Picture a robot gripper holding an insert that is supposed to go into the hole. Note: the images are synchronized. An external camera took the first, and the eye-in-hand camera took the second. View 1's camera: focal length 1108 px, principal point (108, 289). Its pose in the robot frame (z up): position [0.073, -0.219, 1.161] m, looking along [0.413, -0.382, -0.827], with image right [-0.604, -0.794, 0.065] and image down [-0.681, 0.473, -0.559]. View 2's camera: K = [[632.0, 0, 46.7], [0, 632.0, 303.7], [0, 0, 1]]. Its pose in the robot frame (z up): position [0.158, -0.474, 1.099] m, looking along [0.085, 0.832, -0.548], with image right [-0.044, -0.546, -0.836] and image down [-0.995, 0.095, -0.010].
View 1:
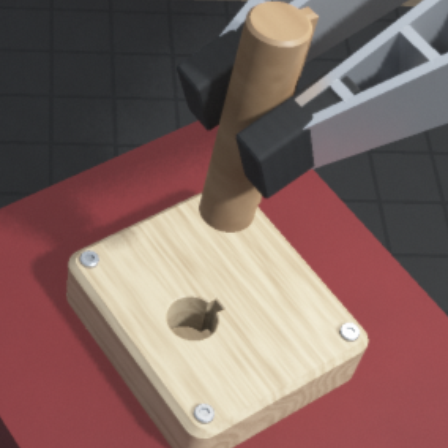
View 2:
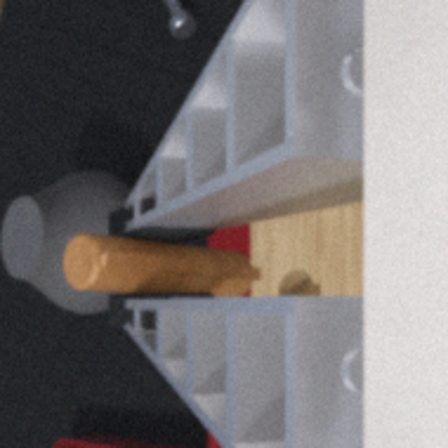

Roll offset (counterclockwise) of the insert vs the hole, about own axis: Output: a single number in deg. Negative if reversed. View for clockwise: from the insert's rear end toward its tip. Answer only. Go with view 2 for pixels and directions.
-1
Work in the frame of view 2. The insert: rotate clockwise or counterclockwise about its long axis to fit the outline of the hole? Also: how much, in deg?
counterclockwise, 1 degree
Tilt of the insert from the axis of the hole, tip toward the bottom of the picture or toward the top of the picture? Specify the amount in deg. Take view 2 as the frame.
down, 1 degree
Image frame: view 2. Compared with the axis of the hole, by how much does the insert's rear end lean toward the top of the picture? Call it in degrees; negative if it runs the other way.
1
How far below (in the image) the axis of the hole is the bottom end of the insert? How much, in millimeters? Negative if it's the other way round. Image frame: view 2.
-3.8
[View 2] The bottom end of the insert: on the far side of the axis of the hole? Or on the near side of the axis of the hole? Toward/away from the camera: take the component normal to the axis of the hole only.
near side
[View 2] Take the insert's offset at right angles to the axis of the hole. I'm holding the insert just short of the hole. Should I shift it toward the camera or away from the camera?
I should shift it away from the camera.
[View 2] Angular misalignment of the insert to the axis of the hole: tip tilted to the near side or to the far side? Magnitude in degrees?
far side, 3 degrees
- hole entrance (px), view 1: (192, 317)
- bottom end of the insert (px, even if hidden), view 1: (225, 213)
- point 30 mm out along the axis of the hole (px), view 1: (207, 250)
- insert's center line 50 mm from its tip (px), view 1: (270, 53)
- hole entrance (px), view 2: (295, 290)
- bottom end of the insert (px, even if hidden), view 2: (235, 275)
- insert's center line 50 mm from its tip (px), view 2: (106, 263)
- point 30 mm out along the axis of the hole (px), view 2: (233, 288)
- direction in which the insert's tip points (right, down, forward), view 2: [0.81, 0.03, 0.59]
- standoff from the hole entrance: 37.0 mm
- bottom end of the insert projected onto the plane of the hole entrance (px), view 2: (312, 279)
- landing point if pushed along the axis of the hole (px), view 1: (204, 298)
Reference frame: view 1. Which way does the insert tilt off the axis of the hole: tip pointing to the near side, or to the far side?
near side
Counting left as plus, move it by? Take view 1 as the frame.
2.1 mm
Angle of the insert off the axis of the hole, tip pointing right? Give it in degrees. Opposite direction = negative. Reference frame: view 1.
-1
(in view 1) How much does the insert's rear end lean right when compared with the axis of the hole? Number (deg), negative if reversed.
1
